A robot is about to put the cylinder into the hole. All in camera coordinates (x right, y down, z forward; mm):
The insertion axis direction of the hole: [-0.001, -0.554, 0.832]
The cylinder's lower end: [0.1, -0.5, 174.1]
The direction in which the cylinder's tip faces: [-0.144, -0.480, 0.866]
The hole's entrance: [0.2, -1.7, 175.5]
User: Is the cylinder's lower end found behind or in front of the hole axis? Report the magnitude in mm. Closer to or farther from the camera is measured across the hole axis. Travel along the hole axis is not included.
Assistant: Behind, 0.2 mm
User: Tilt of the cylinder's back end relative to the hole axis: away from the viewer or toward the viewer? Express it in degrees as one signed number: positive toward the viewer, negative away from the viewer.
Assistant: +5
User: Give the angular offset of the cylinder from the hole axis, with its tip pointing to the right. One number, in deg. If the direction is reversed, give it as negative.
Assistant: -8
